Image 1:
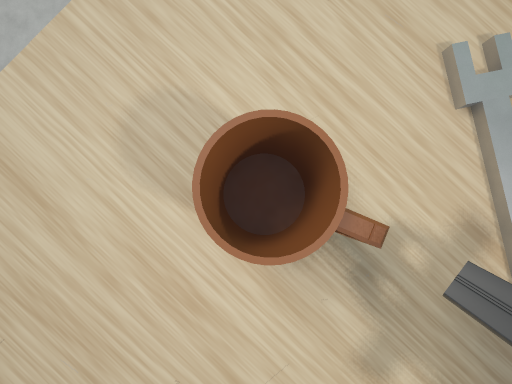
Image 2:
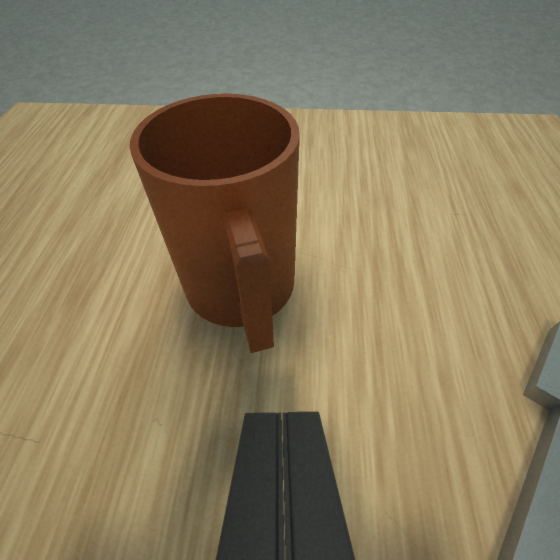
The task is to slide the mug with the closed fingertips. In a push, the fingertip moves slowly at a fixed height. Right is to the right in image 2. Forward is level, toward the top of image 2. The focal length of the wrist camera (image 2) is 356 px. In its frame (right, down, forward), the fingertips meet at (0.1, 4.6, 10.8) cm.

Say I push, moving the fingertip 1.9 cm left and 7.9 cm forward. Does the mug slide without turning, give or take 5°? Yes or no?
Yes
